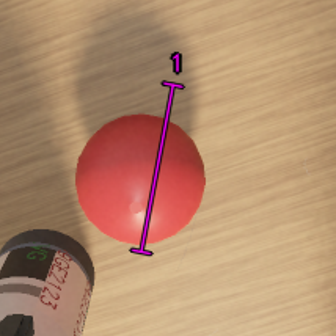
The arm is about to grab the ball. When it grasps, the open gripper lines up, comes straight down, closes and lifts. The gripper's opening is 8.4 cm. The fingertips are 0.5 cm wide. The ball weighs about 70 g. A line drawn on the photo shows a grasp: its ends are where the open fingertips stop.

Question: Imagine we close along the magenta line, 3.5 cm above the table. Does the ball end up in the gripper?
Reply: Yes
